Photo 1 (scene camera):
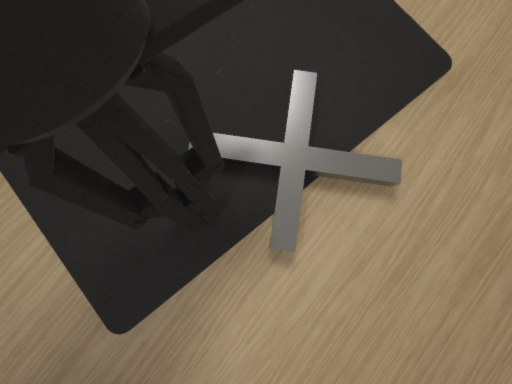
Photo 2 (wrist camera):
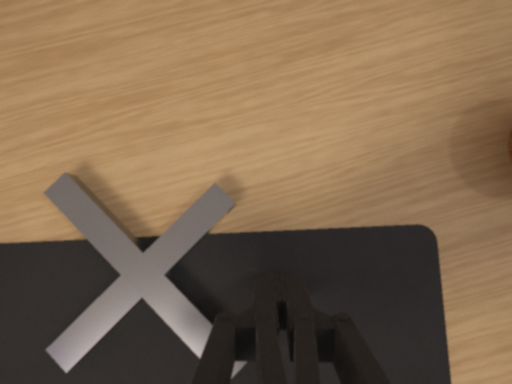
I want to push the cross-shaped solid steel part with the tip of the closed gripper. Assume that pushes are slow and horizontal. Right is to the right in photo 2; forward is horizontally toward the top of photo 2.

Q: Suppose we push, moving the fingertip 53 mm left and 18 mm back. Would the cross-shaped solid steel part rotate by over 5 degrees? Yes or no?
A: Yes

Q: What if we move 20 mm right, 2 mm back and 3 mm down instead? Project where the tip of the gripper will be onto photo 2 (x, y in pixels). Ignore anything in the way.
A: (318, 290)

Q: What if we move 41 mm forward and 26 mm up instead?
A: (281, 199)

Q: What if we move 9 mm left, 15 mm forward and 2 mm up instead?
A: (259, 257)

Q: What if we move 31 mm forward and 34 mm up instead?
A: (282, 223)
